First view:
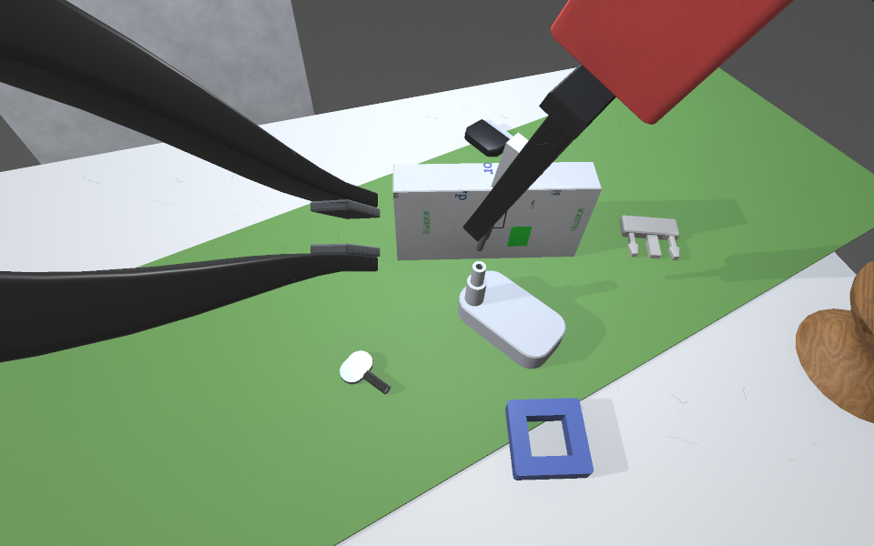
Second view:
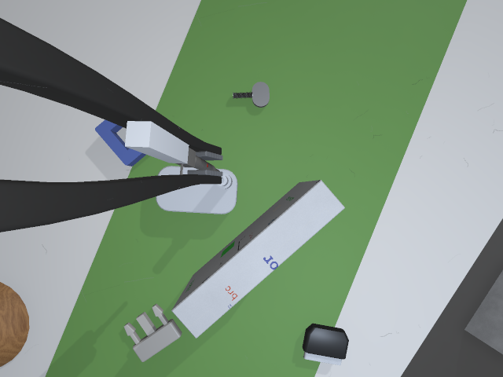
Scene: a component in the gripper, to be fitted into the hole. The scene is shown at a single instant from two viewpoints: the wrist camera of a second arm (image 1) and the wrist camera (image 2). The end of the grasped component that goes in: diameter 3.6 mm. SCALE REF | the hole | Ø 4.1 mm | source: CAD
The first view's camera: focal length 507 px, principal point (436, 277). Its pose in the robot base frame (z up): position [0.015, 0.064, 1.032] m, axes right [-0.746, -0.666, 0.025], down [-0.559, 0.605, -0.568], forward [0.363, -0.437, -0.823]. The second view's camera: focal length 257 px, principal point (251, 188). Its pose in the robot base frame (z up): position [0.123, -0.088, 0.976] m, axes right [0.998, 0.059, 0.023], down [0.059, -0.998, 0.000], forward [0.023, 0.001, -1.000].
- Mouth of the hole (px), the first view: (479, 266)
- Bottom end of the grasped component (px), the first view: (479, 249)
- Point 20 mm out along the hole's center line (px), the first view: (482, 245)
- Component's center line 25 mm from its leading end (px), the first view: (488, 224)
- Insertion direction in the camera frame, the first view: [-0.02, 0.57, 0.82]
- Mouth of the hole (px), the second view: (221, 180)
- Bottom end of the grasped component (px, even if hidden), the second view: (217, 172)
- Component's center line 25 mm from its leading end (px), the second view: (204, 166)
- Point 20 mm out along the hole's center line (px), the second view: (218, 179)
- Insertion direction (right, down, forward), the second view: [-0.02, 0.00, 1.00]
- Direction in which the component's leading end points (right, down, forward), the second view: [0.14, 0.07, 0.99]
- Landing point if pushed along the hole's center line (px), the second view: (220, 174)
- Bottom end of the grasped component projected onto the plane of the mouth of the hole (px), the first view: (475, 271)
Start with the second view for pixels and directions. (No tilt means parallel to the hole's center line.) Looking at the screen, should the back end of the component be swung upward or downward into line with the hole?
downward
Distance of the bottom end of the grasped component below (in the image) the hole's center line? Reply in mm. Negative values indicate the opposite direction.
-4
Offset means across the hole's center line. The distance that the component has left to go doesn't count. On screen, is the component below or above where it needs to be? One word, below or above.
above
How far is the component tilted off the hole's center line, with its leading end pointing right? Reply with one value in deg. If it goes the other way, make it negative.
9
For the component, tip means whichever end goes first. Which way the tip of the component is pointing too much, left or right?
It points too much to the right.
